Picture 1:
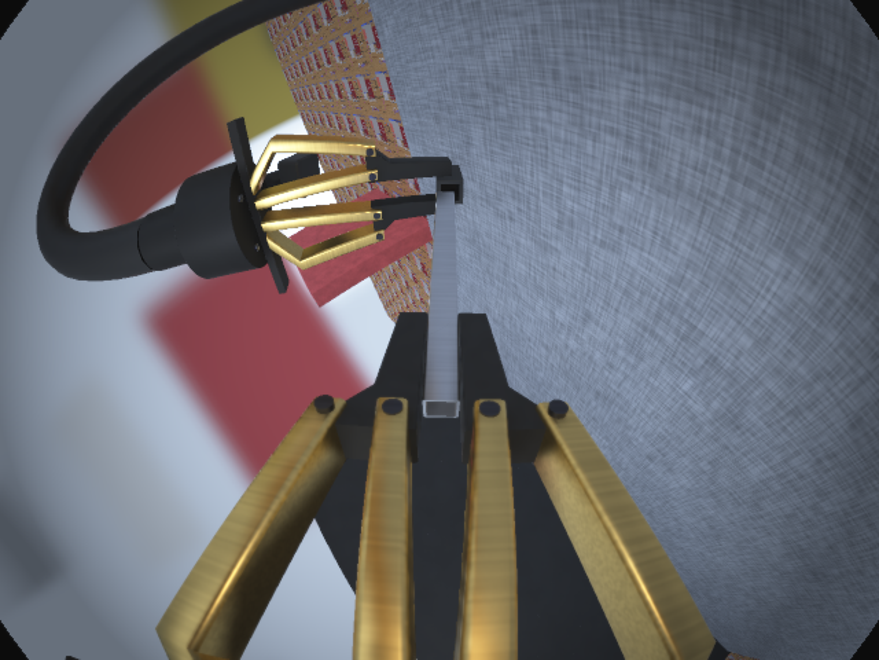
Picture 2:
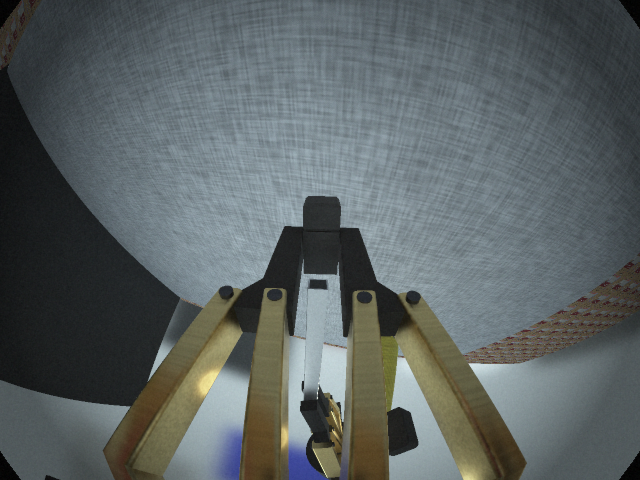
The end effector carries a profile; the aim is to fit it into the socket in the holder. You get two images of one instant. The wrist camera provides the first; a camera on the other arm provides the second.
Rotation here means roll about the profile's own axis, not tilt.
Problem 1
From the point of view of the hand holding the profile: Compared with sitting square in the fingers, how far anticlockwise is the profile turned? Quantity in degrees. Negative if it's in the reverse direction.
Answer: 0
